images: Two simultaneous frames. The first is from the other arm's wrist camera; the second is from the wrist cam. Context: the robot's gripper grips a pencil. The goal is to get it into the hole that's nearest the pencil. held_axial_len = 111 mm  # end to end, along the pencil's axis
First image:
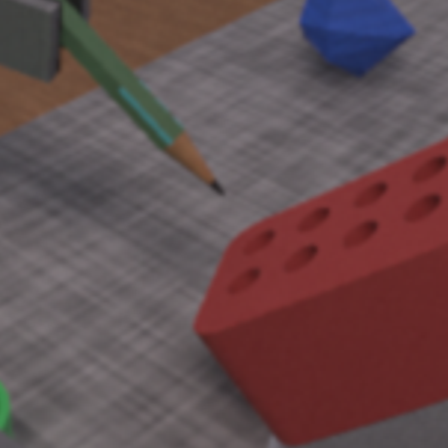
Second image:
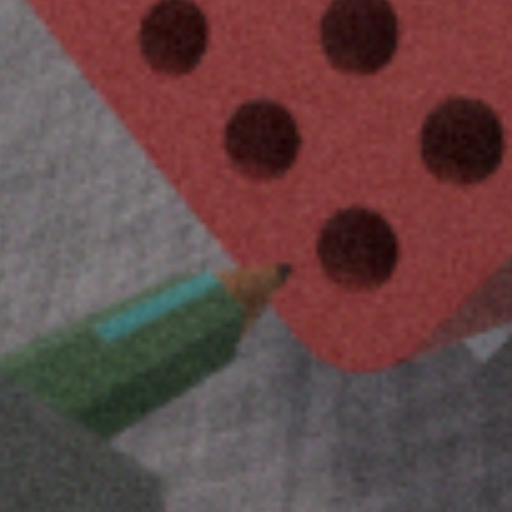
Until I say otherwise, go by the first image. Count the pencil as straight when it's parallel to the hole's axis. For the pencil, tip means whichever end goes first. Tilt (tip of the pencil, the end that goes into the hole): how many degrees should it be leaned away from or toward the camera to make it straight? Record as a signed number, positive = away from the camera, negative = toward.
7°

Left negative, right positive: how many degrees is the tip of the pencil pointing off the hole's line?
7°

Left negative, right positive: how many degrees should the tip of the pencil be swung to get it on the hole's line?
-7°
